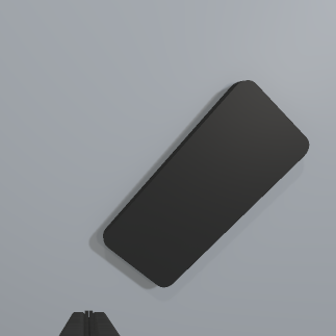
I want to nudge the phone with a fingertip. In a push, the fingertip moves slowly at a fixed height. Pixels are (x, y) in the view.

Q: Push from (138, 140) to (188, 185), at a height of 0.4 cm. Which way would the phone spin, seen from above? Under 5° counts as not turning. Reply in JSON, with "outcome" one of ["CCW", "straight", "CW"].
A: {"outcome": "straight"}
